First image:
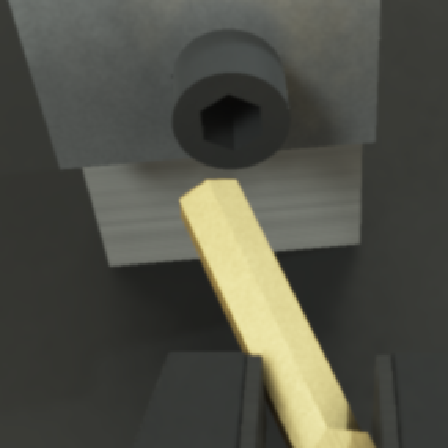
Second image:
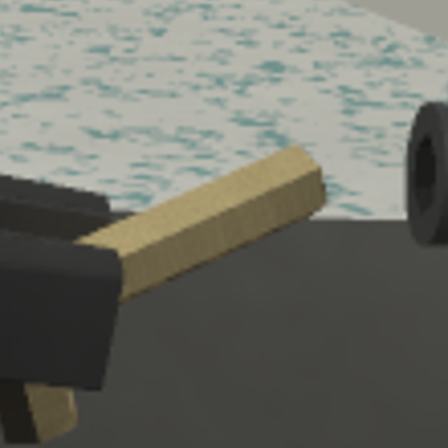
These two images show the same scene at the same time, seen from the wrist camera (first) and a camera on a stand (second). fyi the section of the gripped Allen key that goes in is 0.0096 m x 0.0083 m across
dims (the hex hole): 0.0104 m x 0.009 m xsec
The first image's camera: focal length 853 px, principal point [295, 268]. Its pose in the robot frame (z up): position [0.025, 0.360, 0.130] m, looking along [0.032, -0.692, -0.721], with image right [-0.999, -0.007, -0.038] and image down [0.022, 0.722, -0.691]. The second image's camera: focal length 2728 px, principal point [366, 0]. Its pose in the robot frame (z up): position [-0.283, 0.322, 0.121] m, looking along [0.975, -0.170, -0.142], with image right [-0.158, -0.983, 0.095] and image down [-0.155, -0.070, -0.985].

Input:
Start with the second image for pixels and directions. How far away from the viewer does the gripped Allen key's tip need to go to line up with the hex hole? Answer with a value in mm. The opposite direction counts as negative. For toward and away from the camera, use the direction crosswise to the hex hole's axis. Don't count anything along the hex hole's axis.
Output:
-4.5

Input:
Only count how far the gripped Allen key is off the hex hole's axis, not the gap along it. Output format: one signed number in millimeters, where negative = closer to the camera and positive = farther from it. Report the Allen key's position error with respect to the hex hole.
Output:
4.5

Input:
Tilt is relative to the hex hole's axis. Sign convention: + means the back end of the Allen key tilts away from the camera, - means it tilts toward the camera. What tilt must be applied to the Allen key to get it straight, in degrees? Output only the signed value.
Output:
+16

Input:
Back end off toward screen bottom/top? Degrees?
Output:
Toward screen bottom, 23°

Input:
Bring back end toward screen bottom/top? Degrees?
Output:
Toward screen top, 23°
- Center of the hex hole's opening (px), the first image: [231, 123]
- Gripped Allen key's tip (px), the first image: [206, 195]
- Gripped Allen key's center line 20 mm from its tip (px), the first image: [265, 318]
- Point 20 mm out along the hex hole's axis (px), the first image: [237, 214]
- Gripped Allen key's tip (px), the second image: [308, 177]
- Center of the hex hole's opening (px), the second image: [424, 174]
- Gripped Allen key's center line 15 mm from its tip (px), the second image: [207, 223]
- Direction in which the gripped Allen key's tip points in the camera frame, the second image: [0.80, -0.33, 0.50]
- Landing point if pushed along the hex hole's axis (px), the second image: [414, 181]
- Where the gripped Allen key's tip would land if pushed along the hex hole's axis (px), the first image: [205, 136]
